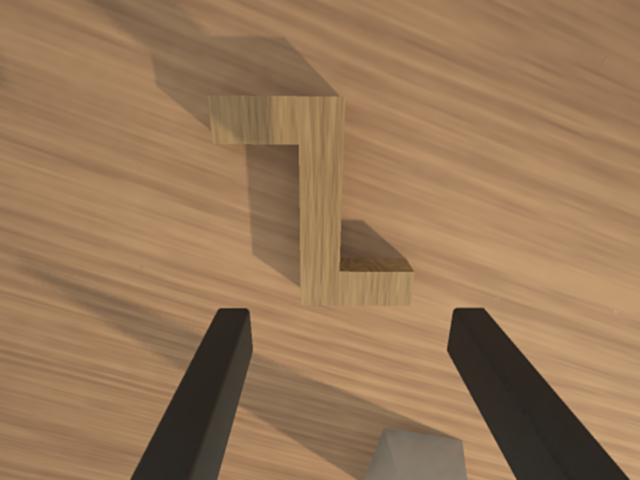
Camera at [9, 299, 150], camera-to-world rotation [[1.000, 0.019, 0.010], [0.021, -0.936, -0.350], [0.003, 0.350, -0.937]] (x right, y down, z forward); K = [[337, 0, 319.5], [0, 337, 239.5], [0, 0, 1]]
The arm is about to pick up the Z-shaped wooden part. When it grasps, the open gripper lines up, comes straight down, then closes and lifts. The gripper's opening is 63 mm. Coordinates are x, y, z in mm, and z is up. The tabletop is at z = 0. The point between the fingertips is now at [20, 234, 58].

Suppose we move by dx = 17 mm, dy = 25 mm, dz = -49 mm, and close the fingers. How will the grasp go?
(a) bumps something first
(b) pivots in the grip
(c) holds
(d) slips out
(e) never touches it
a
